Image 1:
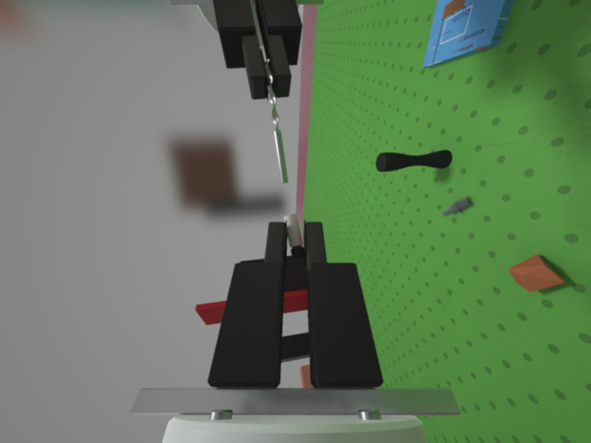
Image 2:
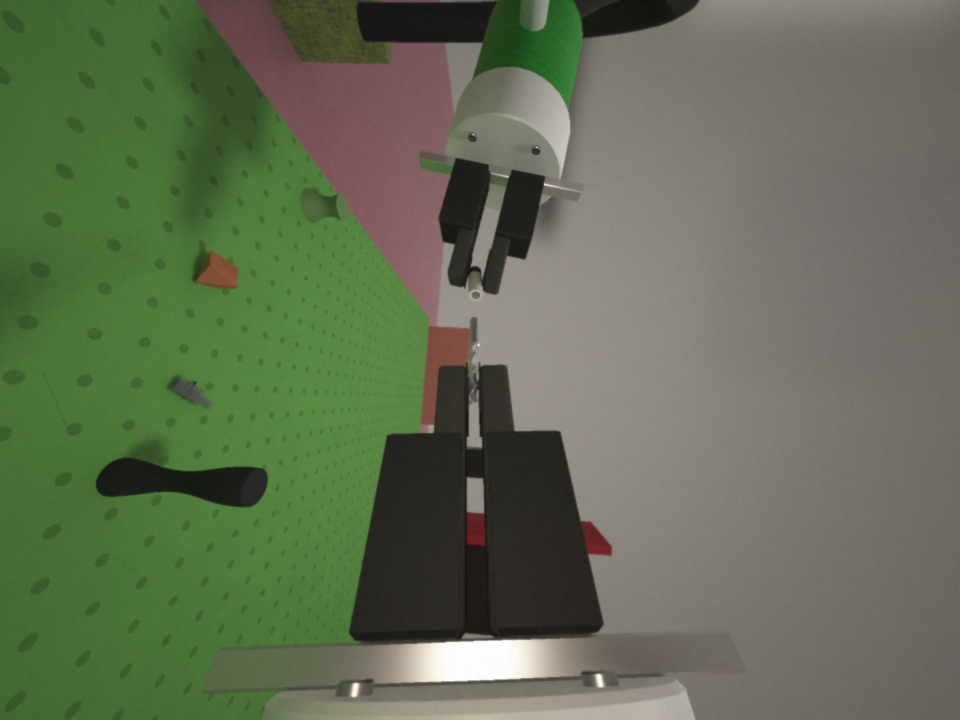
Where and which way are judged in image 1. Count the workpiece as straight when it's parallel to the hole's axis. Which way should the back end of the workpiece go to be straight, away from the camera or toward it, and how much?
Away from the camera, 19 degrees.

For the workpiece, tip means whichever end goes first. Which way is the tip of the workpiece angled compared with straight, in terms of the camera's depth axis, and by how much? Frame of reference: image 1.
Away from the camera, 19°

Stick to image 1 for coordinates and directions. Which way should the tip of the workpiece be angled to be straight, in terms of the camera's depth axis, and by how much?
Toward the camera, 19°

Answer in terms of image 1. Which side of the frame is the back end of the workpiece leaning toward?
Right

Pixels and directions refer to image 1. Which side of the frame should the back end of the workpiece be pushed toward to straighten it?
Left

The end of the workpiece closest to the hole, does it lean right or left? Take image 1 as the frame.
It leans left.

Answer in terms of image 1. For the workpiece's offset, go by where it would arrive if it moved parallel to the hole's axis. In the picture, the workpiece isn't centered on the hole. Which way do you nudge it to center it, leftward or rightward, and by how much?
Leftward, 1 mm

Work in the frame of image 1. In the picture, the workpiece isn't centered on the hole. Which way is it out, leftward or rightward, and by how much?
Rightward, 1 mm

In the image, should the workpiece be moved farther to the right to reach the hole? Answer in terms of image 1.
No
